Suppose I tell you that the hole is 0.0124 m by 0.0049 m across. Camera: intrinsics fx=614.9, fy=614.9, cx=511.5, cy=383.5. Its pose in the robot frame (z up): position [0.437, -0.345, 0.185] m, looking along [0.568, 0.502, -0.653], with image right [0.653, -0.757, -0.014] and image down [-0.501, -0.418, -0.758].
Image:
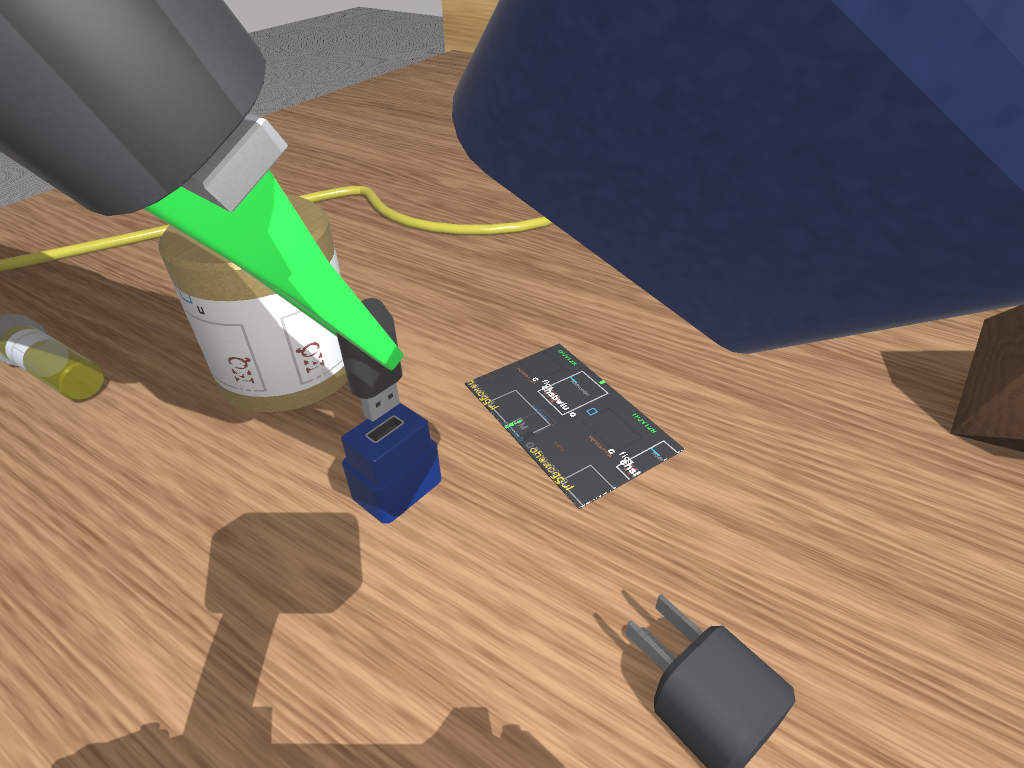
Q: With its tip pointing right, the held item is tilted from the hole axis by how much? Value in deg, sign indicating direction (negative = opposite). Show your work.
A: Tip at [382, 409]
20 mm back along its center line: [372, 363]
If it were straight, that would be at [372, 363]
The difference has a component of 0.2 px right
At about 3.25 px/mm, that's 0.2 / 3.25 = 0.1 mm
Its top leans asin(0.1 / 20) = 0° that way
Final answer: 0

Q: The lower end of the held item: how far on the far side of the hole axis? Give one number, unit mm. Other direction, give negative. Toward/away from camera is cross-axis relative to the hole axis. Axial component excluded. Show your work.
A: Tip at [382, 409], hole at [384, 428]
Gap along the axis ≈ 12.4 mm
Pushed straight in, it lands at [387, 435]
Its miss has a component of 7.3 px closer to the camera
Scale that way ≈ 1.97 px/mm
Offset = 7.3 / 1.97 = 3.7 mm
Final answer: -3.7

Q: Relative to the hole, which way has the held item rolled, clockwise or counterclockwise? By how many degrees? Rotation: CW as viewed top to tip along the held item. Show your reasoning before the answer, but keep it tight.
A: Across its tip, its midline runs from [368, 419] to [395, 400]
Matched to the hole, that would run from [368, 419] to [396, 400]
So it's rolled about 0°
Final answer: 0°

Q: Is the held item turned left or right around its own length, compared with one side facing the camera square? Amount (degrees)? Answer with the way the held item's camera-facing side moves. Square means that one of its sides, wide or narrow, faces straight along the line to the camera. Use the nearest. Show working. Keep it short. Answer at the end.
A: Across its tip, its midline runs from [368, 419] to [395, 400]
Square to the camera, that would run from [364, 413] to [400, 406]
So it's rolled about 33° right
Final answer: Right, 33°

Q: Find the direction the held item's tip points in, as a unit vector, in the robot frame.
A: [0.00, 0.00, -1.00]

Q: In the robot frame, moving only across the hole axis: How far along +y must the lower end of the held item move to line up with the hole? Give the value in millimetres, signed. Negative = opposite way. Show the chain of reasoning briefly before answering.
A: Move right ≈ -0.5 mm, along [0.84, -0.54, 0.00]
Move farther from the camera ≈ 3.7 mm, along [0.54, 0.84, 0.00]
y: -0.5 × -0.54 + 3.7 × 0.84 = 3.4 mm
Final answer: 3.4

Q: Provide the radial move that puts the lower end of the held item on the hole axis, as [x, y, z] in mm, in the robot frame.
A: [1.6, 3.4, 0.0]

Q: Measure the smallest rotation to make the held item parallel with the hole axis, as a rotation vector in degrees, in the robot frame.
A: [0, 0, 0]

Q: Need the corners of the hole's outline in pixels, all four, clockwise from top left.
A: [366, 435], [393, 416], [402, 422], [375, 441]

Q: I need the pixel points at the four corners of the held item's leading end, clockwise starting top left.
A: [364, 416], [391, 397], [400, 403], [372, 422]

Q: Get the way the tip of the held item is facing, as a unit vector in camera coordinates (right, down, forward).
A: [0.01, 0.76, 0.65]

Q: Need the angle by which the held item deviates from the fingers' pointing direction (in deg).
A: 29°

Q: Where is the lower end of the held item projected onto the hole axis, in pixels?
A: [379, 403]
